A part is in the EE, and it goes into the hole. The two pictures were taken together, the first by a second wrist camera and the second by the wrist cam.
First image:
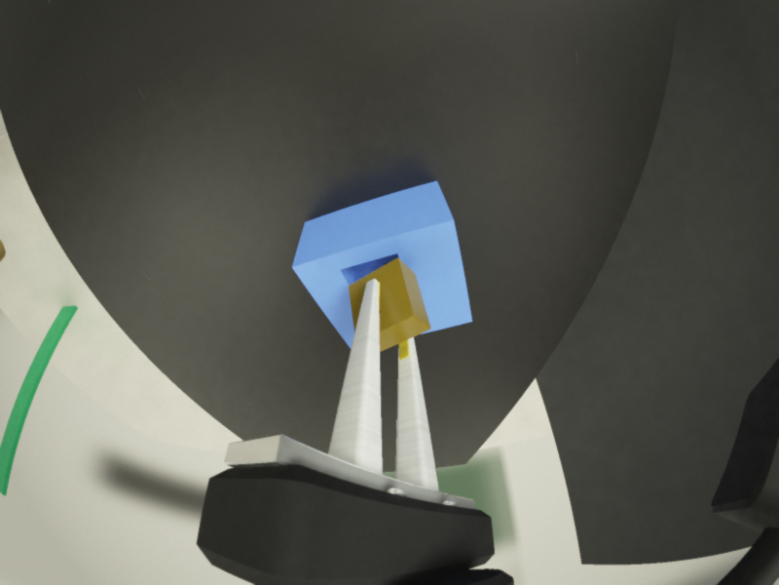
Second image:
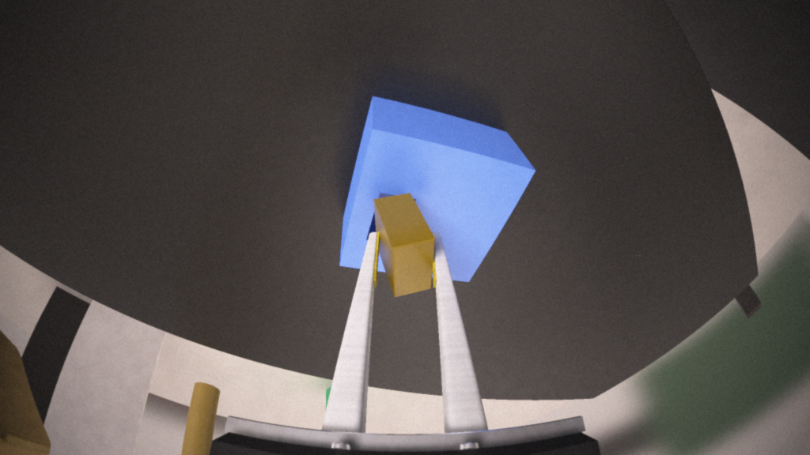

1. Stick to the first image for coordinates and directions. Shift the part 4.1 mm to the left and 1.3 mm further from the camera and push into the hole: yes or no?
No. Swing the part's back end 7° to the left and 9° nearer to the camera, pivoting on its leading end. Roll it 16° clockwise, as seen from its back end. Then make that move, and push it straight in.
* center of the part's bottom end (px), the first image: (381, 278)
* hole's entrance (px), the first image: (373, 273)
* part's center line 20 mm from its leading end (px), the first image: (388, 310)
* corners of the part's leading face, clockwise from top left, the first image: (349, 285), (397, 257), (413, 272), (367, 297)
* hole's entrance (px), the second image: (390, 220)
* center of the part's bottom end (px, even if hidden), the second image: (392, 221)
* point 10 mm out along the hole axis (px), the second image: (391, 233)
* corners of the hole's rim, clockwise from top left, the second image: (379, 192), (416, 199), (398, 244), (366, 239)
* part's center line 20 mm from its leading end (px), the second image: (404, 248)
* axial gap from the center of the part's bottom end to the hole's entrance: 5.5 mm
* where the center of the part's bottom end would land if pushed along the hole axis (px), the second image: (392, 214)
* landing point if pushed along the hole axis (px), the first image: (381, 271)
